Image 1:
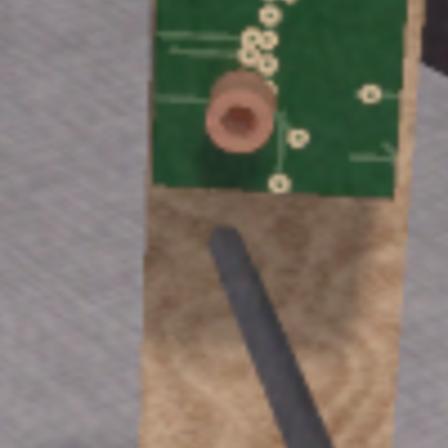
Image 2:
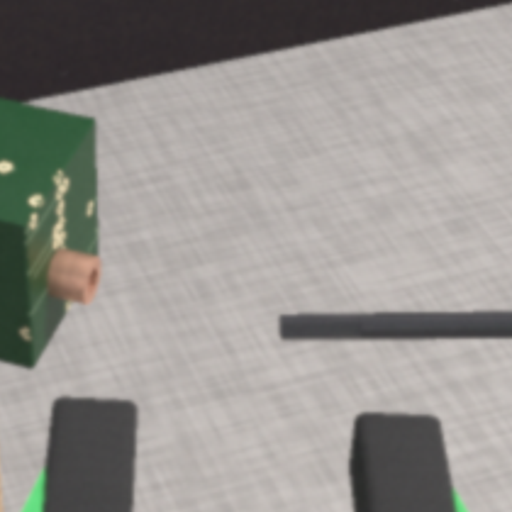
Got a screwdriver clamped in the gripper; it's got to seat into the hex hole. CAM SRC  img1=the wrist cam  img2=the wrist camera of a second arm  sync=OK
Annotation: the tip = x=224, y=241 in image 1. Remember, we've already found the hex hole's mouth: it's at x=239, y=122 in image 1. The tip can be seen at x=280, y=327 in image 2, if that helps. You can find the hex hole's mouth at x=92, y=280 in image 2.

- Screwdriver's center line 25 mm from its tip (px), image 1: x=261, y=330
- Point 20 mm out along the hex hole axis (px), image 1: x=226, y=213
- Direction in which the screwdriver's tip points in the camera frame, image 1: [-0.13, -0.34, 0.93]
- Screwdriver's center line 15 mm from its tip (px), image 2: x=403, y=326
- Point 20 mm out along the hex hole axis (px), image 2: x=243, y=316
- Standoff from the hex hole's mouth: 24.7 mm
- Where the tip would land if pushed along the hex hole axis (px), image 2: x=93, y=282
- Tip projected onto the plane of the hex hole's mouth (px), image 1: x=240, y=126

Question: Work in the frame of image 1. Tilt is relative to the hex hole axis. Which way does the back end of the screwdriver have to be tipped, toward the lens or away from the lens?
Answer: Away from the lens

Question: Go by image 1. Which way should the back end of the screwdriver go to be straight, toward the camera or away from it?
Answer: Away from the camera, by 11°.

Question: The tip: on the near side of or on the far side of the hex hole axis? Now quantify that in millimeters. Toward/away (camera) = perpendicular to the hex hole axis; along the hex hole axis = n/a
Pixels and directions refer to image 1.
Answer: 0.4 mm to the far side

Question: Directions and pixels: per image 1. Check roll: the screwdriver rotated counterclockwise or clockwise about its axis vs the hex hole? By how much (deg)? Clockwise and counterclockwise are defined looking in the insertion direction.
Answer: Unclear from this view: somewhere between 12° clockwise and 19° counterclockwise. A closer look or another angle would help.

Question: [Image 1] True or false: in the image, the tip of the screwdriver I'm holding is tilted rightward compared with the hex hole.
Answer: False
